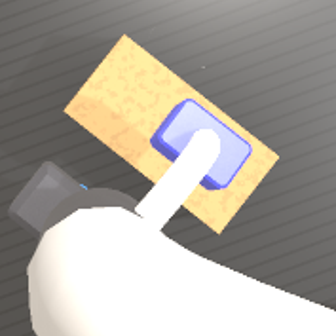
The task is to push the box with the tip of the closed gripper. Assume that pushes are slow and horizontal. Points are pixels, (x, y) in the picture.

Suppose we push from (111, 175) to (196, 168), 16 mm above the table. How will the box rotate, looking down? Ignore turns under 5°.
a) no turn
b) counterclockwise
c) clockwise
b
